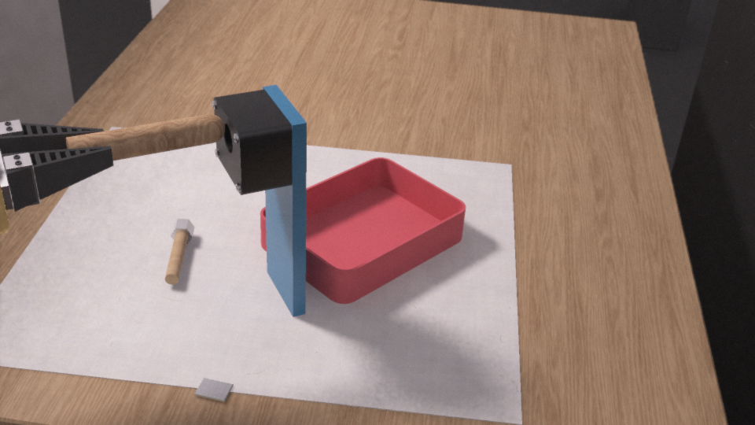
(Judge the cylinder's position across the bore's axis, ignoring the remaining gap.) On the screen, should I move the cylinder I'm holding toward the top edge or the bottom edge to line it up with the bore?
bottom

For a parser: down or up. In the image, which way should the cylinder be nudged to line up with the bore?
down

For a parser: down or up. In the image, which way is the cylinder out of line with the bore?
up
